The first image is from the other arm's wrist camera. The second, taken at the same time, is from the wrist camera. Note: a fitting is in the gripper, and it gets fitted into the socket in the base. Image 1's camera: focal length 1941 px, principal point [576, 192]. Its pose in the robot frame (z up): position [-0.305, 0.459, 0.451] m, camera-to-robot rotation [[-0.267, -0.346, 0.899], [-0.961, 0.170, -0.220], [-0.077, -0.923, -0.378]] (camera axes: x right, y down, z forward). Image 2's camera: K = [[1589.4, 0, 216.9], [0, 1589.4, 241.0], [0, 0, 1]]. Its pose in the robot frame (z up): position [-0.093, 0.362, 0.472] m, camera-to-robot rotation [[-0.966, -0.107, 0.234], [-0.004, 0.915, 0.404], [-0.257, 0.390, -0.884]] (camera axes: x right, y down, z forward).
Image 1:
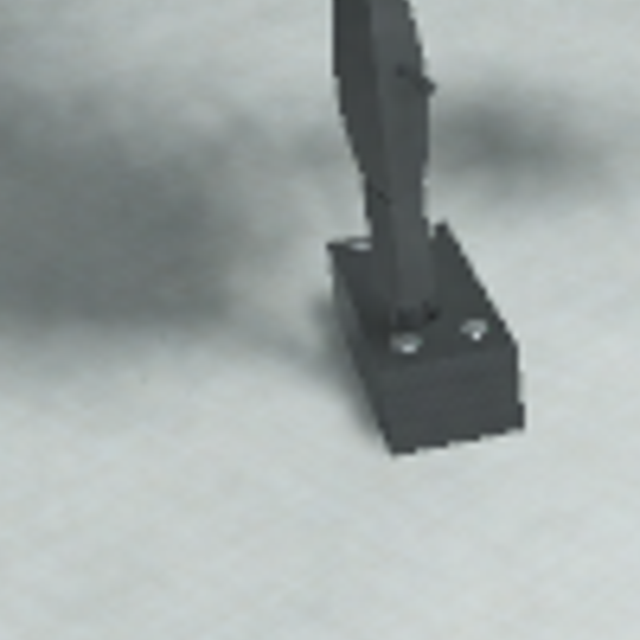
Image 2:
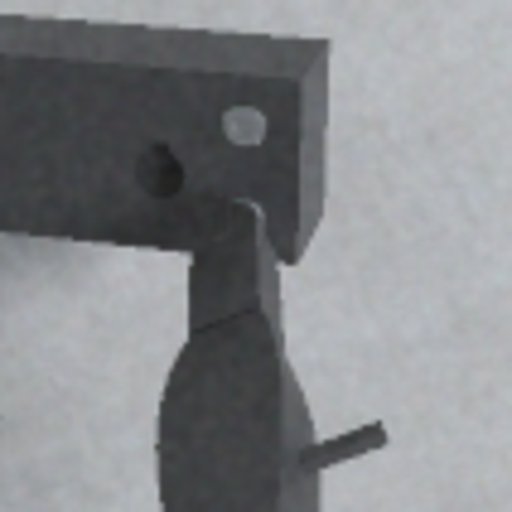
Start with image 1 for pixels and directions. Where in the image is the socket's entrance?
[419, 317]

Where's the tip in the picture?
[408, 323]

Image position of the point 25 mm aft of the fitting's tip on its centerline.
[392, 182]

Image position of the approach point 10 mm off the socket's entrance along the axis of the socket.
[411, 255]

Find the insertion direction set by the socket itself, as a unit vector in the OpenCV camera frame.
[0.08, 0.92, 0.38]

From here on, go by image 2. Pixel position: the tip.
[233, 222]

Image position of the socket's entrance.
[159, 174]

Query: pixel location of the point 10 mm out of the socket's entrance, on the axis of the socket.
[129, 210]

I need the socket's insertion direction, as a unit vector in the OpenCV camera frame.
[0.26, -0.39, 0.88]

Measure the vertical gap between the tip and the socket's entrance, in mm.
4

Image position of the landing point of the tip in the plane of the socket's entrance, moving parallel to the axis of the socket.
[242, 208]

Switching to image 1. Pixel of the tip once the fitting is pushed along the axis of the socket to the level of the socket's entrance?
[411, 346]

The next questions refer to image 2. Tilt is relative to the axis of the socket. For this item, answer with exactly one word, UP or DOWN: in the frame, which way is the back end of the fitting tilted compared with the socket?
DOWN

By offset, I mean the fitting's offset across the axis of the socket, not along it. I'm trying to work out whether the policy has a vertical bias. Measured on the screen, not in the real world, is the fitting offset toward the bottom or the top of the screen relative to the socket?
Bottom

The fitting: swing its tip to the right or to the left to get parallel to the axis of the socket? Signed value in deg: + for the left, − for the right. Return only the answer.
-14.9

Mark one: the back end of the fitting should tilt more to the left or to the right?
left

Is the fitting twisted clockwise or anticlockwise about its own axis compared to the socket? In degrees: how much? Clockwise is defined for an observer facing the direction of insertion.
24.0° anticlockwise

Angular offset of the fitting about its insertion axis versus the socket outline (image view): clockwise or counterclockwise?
counterclockwise

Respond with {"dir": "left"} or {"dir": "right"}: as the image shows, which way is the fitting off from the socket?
{"dir": "right"}

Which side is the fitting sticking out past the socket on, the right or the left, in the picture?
right

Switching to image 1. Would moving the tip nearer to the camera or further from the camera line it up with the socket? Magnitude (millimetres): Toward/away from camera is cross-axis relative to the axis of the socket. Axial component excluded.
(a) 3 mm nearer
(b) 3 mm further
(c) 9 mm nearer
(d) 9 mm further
d

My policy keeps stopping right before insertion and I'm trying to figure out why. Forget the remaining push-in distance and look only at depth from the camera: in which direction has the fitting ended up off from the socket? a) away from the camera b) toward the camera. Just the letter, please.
b
